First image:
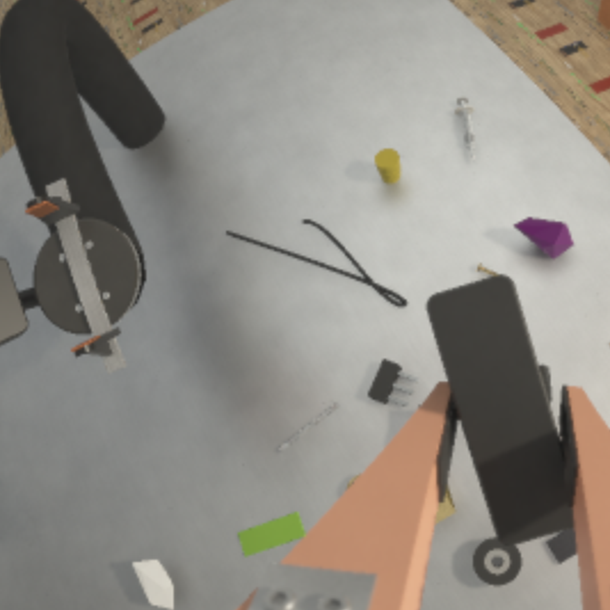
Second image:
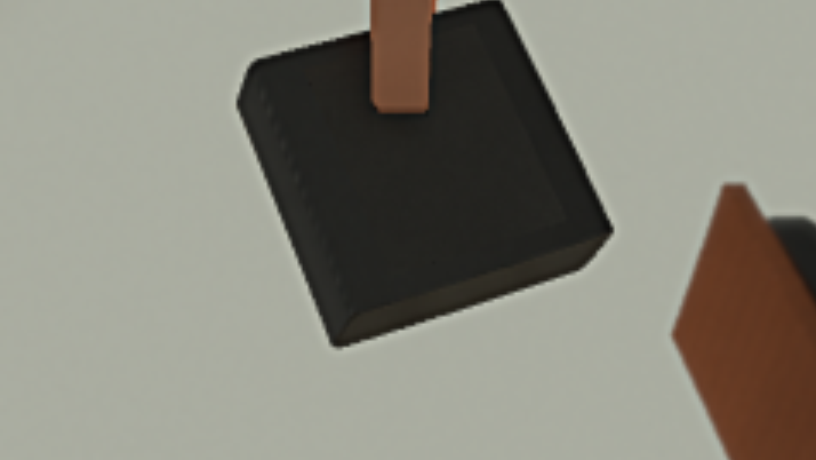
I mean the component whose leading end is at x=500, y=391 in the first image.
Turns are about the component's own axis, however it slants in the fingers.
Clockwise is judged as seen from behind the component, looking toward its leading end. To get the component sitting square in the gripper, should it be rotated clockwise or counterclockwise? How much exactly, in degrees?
clockwise, 18.6°
